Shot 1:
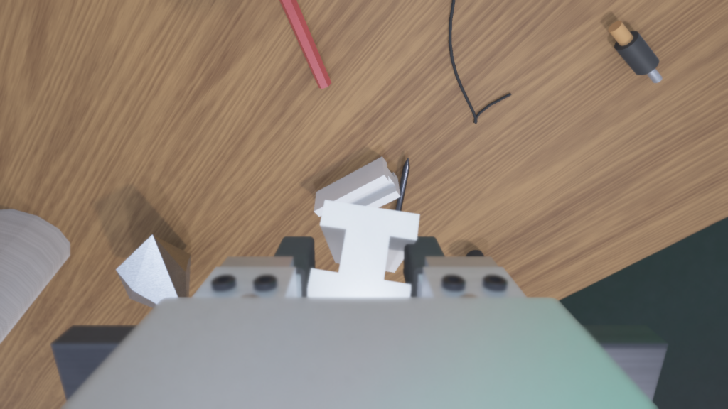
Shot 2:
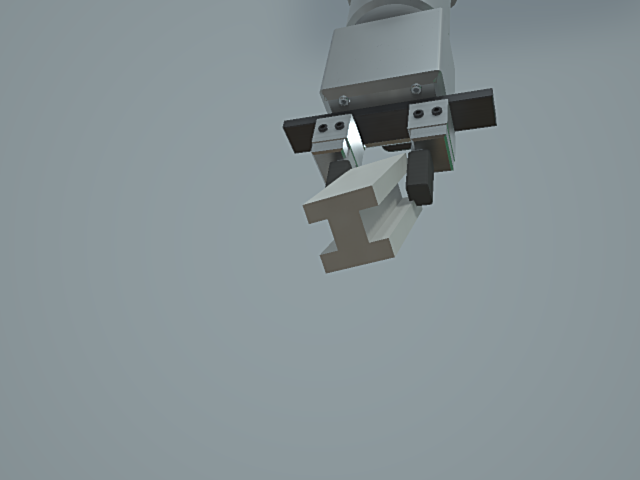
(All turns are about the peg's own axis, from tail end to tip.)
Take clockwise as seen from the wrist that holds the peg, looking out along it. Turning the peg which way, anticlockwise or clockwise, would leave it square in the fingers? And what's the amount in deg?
9 deg anticlockwise

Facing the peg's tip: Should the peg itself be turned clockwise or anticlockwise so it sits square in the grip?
clockwise

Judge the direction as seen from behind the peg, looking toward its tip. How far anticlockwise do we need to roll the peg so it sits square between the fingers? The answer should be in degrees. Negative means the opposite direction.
9

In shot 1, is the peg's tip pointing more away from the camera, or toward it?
away
